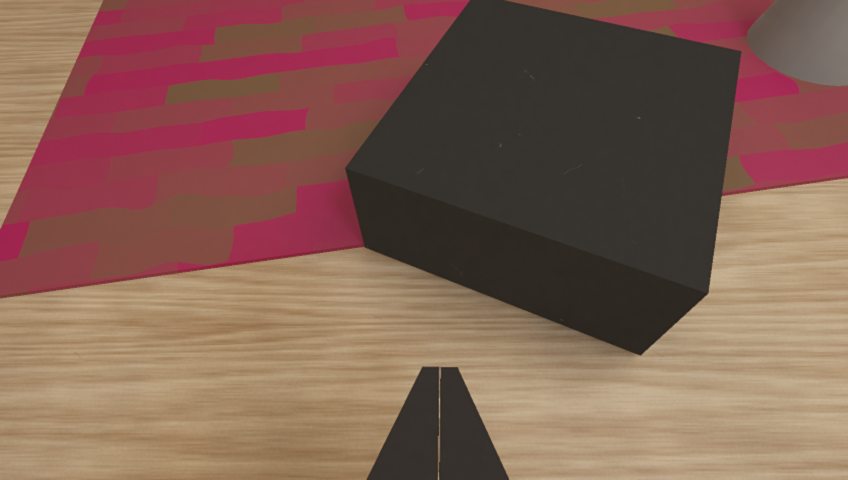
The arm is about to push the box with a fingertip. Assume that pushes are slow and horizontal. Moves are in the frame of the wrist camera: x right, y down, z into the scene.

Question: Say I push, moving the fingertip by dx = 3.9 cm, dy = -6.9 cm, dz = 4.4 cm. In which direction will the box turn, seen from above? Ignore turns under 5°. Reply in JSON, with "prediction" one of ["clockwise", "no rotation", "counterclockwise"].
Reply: {"prediction": "no rotation"}

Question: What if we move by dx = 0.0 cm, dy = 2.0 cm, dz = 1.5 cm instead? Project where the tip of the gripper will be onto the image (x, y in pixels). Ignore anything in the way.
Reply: (437, 440)

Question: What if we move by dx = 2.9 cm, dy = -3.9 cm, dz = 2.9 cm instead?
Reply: (523, 241)
